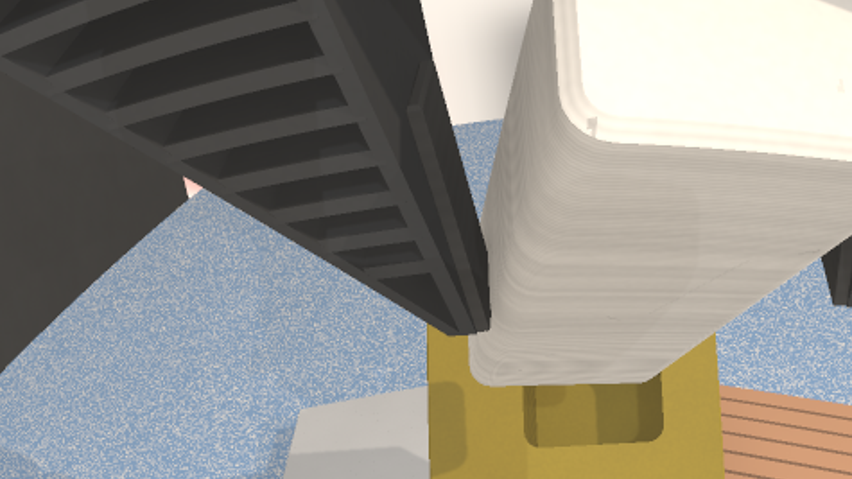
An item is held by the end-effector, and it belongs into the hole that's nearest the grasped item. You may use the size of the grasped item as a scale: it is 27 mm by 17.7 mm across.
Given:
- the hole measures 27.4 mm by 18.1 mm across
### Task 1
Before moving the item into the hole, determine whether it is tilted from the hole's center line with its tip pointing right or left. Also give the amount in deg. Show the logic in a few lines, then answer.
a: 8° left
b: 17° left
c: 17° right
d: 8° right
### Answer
Tip at (561, 325)
50 mm back along its center line: (657, 185)
If it were straight, that would be at (489, 188)
The difference has a component of 165.0 px right
At about 11.27 px/mm, that's 165.0 / 11.27 = 14.6 mm
Its tail end leans asin(14.6 / 50) = 17° that way, so its tip points left
=> b
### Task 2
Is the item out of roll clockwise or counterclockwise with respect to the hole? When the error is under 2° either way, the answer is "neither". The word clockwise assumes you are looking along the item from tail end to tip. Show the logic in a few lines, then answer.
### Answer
Across its tip, its midline runs from (475, 327) to (645, 325)
Matched to the hole, that would run from (475, 325) to (645, 326)
So it's rolled about 1° counterclockwise
=> neither
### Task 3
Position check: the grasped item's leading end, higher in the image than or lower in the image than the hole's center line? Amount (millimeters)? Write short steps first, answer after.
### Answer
Tip at (561, 325), hole at (592, 399)
Gap along the axis ≈ 47.5 mm
Pushed straight in, it lands at (592, 385)
Its miss has a component of 13.5 px up in the image
Scale that way ≈ 5.02 px/mm
Offset = 13.5 / 5.02 = 2.7 mm
=> 2.7 mm higher
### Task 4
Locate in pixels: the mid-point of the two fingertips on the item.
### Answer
(659, 290)
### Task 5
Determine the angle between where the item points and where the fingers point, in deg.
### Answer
33
